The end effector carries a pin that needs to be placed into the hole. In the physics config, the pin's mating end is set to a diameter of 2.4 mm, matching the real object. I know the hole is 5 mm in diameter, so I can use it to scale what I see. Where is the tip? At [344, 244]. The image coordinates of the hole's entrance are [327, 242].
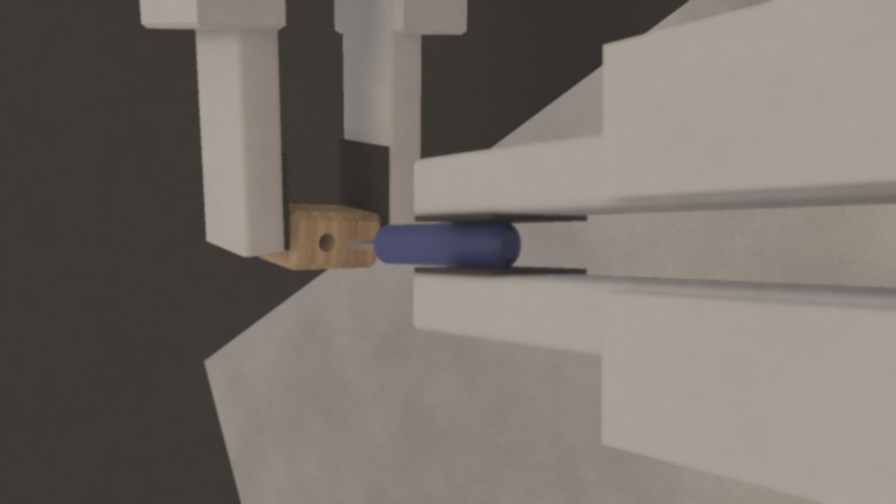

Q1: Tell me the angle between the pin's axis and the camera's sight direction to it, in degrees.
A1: 28.8°

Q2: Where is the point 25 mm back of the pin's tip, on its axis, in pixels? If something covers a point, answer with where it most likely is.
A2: [399, 244]

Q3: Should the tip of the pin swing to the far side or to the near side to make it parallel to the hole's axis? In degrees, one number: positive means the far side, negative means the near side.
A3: -7.0

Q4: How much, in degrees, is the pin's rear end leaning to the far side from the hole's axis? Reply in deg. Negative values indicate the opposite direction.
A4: -7.0

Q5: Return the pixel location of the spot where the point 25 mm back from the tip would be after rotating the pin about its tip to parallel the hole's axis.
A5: [405, 262]

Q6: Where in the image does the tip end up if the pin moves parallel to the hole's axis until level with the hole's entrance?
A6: [323, 237]

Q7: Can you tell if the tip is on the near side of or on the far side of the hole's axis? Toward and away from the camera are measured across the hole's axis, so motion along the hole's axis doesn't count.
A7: near side

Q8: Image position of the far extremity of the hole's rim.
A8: [334, 245]

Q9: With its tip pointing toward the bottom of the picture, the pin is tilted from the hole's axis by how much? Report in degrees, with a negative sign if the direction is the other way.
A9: +7.9

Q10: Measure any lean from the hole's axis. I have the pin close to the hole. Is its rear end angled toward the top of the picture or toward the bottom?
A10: Top

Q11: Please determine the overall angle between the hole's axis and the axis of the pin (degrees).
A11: 10.6°
